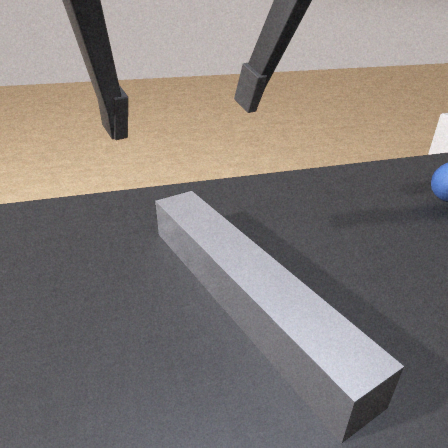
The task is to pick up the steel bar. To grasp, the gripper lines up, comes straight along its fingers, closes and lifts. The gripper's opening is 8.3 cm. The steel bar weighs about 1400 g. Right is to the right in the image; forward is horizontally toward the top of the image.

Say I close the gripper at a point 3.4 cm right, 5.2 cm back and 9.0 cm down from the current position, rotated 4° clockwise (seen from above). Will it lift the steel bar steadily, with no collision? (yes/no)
yes
